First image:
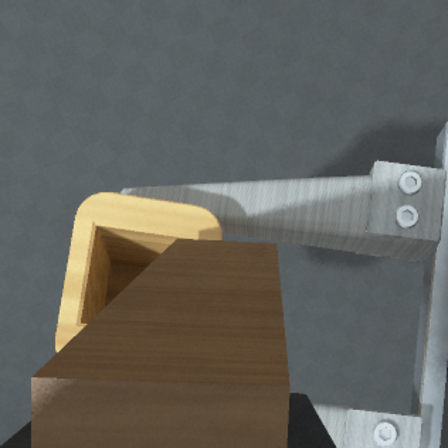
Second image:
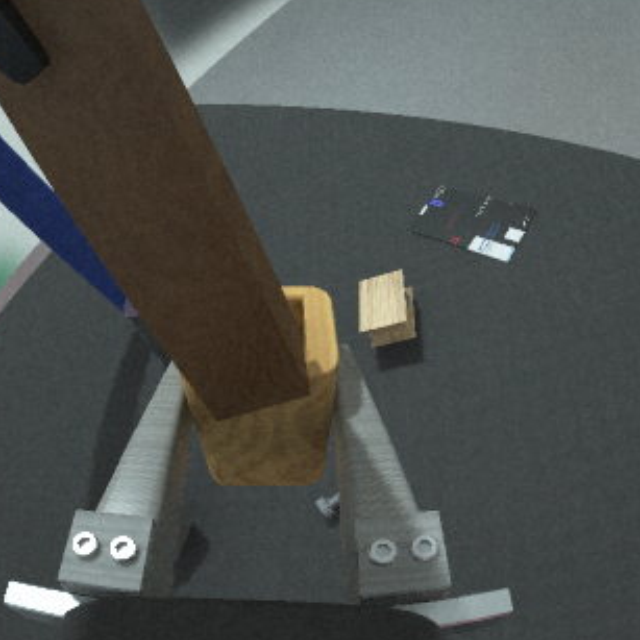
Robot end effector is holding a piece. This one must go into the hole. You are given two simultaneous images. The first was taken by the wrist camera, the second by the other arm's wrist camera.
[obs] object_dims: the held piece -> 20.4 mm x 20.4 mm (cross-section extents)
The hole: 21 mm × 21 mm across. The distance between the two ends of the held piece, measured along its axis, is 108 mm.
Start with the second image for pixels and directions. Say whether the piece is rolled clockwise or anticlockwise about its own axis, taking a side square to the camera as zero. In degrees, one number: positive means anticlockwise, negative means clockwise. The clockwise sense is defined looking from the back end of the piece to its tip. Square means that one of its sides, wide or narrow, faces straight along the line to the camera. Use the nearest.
-18
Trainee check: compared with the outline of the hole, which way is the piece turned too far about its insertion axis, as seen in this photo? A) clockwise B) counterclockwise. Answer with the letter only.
B
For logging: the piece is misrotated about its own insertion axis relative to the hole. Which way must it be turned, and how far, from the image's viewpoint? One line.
clockwise 6 degrees
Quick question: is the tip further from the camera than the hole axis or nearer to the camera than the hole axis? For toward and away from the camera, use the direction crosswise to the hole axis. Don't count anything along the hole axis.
nearer
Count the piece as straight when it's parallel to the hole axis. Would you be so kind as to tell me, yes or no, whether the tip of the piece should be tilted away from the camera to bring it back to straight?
Yes
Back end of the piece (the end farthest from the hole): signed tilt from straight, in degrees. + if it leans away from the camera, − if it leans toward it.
6°
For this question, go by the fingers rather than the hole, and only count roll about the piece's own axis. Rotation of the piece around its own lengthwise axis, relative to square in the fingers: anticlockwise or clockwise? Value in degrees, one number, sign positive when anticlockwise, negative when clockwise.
3
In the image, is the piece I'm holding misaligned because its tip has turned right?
Yes
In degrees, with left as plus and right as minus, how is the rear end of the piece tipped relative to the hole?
+17°
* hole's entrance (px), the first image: [139, 280]
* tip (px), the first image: [225, 289]
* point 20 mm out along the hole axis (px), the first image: [135, 264]
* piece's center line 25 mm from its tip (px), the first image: [218, 312]
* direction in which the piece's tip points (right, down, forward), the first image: [-0.06, -0.16, 0.98]
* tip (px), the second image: [260, 372]
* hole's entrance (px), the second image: [263, 327]
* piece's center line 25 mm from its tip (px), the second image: [211, 287]
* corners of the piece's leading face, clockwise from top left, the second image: [217, 353], [299, 326], [311, 394], [217, 421]
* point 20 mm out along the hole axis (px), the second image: [258, 265]
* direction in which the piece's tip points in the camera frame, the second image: [0.40, 0.73, 0.56]
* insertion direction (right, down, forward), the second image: [0.11, 0.73, 0.68]
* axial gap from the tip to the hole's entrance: 0.005 m
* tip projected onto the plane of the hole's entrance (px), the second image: [261, 385]
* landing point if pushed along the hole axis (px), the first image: [223, 292]
